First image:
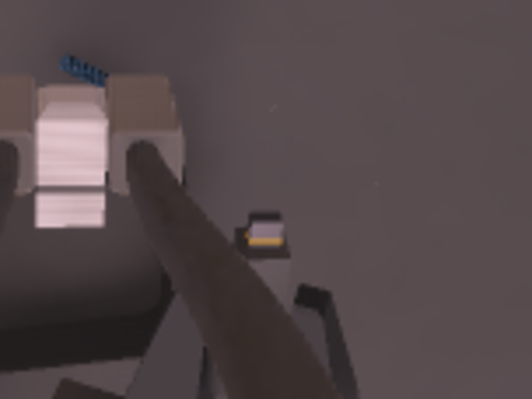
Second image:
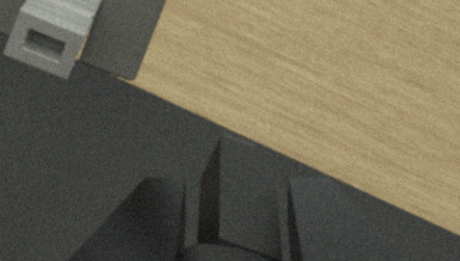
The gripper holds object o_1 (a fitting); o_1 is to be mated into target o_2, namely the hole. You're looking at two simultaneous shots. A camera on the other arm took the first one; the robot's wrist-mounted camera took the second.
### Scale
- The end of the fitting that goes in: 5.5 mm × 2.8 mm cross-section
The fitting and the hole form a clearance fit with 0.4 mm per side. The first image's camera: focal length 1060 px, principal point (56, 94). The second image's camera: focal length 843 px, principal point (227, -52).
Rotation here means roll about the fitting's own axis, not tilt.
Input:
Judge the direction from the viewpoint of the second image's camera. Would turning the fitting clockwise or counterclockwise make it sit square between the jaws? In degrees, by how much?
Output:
counterclockwise, 23°

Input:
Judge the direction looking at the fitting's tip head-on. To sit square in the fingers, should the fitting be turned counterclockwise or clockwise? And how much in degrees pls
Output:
clockwise, 23°

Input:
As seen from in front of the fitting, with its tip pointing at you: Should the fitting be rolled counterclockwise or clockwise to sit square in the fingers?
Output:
clockwise

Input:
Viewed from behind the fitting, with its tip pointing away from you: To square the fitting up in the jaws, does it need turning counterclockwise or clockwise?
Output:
counterclockwise
